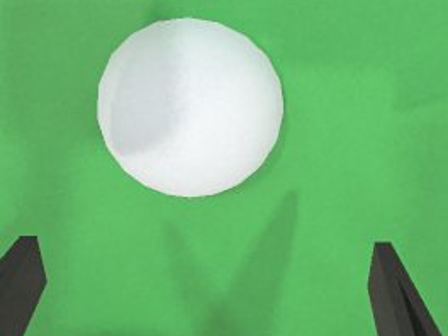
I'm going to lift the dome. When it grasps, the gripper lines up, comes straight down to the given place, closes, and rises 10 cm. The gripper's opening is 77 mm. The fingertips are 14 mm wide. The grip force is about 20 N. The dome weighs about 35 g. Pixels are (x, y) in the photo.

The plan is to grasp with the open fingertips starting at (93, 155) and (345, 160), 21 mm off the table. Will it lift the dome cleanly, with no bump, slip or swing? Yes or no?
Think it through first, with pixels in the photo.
Way in: clear.
The fingers overlap it by 9 mm from their tips.
They meet a corner or a slope.
That's too steep for friction to hold.
Answer: No
